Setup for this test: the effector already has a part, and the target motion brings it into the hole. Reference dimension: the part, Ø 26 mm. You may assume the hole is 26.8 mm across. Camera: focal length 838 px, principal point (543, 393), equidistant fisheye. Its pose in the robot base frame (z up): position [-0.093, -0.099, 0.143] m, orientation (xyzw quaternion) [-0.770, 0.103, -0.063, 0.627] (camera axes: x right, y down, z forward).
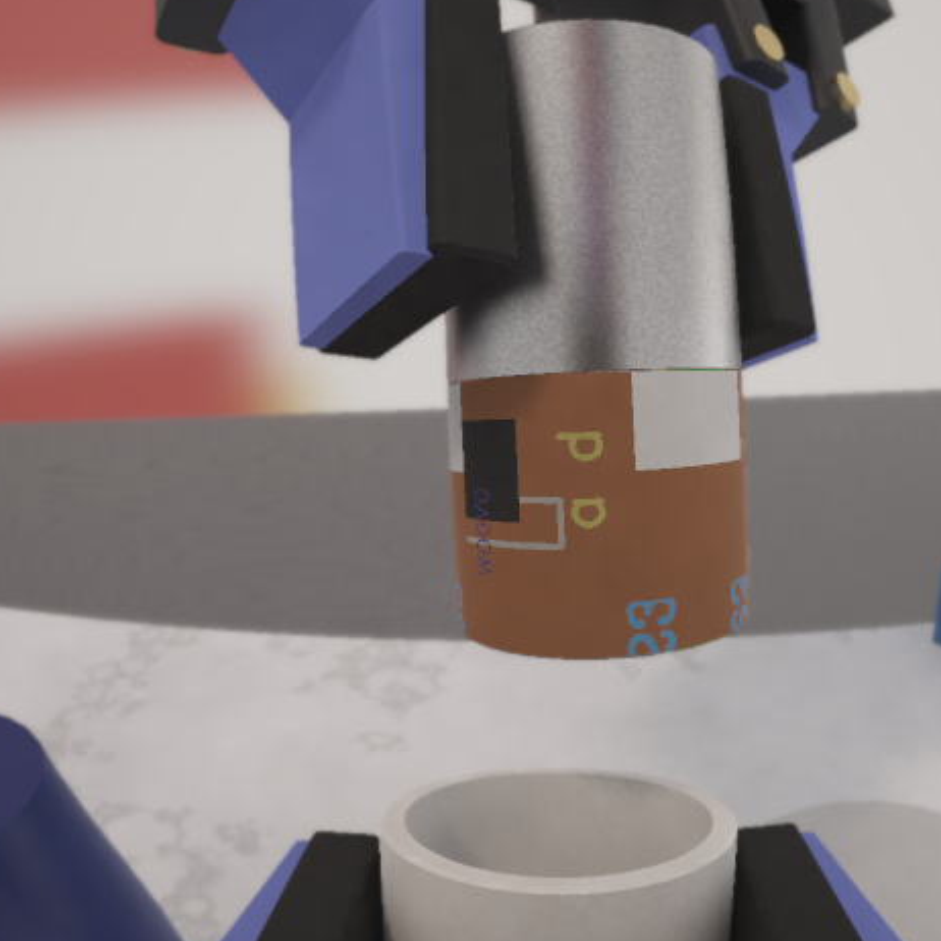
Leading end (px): (604, 620)
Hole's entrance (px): (558, 816)
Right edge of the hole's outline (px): (711, 814)
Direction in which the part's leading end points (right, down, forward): [0.04, 1.00, -0.02]
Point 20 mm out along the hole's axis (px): (561, 594)
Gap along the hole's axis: 17.2 mm
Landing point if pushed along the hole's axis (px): (600, 800)

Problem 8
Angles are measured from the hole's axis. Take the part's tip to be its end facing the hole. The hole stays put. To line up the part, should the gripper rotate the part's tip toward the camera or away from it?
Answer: Rotate the tip 7° toward the camera.

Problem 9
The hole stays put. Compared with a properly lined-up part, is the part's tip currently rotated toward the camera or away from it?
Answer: The tip is rotated 7° away from the camera.

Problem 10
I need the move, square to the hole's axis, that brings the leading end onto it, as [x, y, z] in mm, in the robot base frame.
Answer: [-4.7, -2.9, 1.7]

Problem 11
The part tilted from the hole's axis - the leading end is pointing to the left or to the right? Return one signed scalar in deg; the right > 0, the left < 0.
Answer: 3

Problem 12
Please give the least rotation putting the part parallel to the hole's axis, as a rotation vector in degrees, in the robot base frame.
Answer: [-6, 5, -1]

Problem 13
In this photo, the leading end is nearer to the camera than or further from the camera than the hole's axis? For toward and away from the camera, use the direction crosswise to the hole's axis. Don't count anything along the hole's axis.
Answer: Further

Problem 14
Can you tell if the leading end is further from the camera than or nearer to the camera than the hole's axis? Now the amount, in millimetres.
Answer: Further, 4.5 mm

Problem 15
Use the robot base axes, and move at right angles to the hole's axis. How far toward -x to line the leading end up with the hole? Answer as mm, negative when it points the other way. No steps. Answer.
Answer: 4.7

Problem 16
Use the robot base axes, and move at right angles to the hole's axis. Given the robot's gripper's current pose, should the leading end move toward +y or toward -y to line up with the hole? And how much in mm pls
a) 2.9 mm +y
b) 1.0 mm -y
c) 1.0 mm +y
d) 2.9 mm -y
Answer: d
